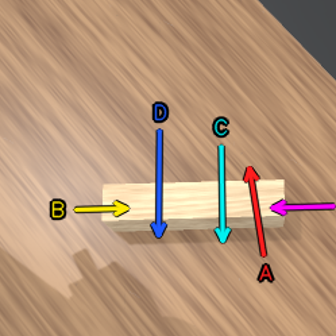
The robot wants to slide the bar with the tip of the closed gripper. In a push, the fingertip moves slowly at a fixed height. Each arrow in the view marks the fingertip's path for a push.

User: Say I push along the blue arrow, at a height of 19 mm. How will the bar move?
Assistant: It slides, and turns counterclockwise by about 40° (seen from above).
